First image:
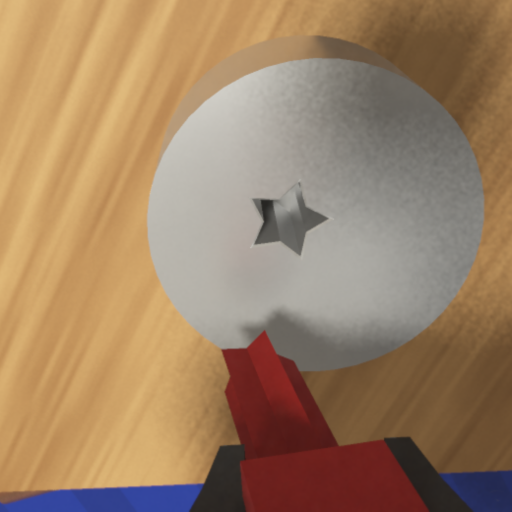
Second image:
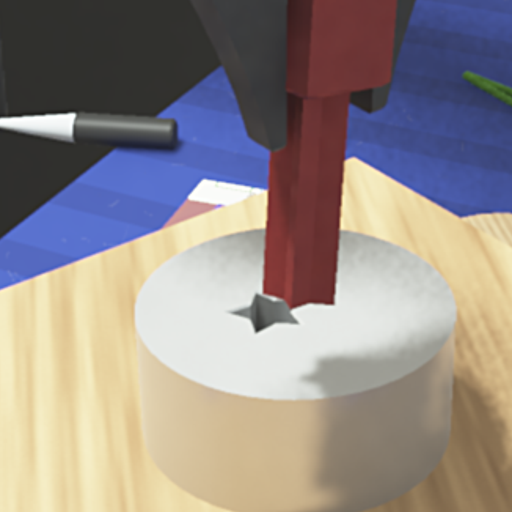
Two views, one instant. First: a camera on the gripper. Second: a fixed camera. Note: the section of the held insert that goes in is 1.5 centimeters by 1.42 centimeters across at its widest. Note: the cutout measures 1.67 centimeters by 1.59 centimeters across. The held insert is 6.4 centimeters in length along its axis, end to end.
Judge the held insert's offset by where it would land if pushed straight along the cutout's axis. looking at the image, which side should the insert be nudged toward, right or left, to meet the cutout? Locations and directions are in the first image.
right

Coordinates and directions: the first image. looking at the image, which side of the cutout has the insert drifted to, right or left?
left

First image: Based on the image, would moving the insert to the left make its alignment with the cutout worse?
Yes

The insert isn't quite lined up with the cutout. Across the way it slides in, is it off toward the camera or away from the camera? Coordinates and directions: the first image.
away

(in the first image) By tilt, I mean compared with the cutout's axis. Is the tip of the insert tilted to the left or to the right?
The tip is tilted to the left.

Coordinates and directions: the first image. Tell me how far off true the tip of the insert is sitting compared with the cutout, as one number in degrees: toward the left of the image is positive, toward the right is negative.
9°

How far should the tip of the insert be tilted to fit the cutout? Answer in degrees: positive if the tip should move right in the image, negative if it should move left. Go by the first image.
+9°

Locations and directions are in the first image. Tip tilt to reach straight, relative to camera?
4° toward the camera.
